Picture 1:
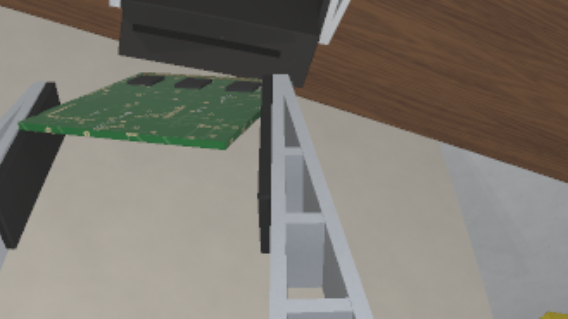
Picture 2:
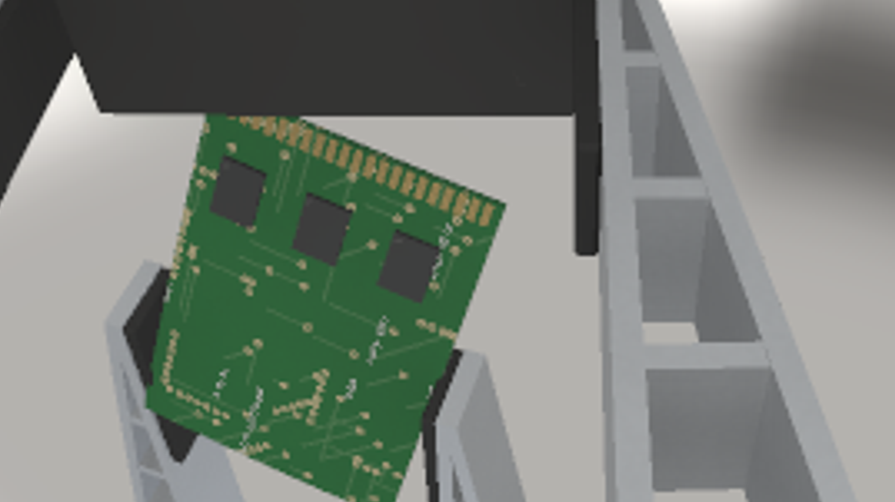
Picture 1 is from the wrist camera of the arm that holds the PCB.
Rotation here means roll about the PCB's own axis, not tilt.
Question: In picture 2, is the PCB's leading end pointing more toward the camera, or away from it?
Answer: Toward
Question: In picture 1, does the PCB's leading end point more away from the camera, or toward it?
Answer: Away
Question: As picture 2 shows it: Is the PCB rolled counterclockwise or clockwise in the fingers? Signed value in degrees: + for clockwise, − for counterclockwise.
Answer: -3
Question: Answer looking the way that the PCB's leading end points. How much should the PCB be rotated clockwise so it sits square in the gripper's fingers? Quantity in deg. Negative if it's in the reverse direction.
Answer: -3
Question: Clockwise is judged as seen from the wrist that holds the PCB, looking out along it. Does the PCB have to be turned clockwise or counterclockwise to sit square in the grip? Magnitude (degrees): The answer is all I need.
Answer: Counterclockwise, 3°
